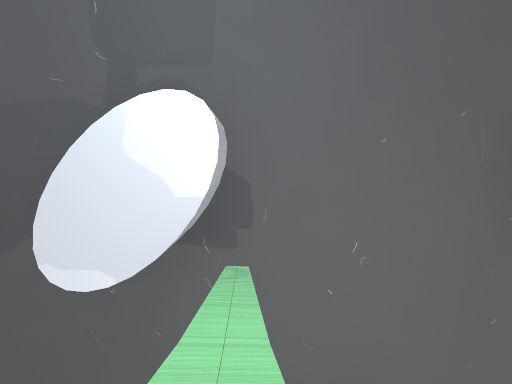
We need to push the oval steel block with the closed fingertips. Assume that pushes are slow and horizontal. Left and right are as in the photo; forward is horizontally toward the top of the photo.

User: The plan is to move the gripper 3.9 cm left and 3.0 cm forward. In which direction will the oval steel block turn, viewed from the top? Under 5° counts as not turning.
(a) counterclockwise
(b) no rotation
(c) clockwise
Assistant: b
